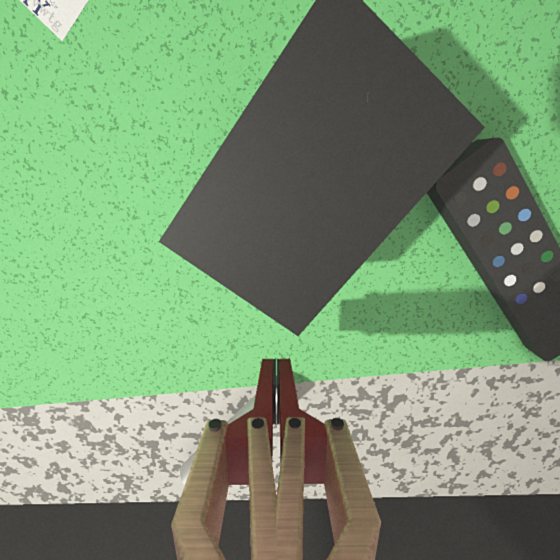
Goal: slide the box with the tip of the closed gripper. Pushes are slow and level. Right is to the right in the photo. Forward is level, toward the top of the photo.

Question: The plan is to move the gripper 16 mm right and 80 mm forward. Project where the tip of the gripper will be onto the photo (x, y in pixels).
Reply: (315, 215)

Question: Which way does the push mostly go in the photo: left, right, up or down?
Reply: up

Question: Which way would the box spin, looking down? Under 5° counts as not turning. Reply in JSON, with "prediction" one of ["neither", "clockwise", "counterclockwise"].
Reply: {"prediction": "counterclockwise"}
